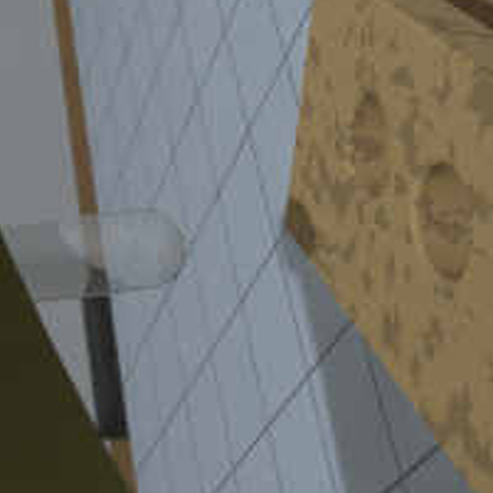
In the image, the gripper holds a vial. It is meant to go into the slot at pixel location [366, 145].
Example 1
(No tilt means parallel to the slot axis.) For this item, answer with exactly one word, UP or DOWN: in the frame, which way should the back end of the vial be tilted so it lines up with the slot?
UP

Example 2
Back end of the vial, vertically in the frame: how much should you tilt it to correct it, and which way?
9.2°, up

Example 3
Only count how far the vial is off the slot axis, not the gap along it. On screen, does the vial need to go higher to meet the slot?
Yes

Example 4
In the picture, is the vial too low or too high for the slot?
It's too low in the picture.

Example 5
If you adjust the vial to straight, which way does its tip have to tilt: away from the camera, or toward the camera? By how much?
Away from the camera, 14.4 degrees

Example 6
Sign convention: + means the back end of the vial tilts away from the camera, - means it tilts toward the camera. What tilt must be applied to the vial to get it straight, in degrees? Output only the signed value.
-14.4

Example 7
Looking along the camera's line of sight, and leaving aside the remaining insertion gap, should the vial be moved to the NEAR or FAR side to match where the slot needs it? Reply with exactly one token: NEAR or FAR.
FAR

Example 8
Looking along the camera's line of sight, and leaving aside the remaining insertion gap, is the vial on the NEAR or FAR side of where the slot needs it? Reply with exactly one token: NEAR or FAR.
NEAR

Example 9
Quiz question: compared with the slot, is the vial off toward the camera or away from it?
Toward it
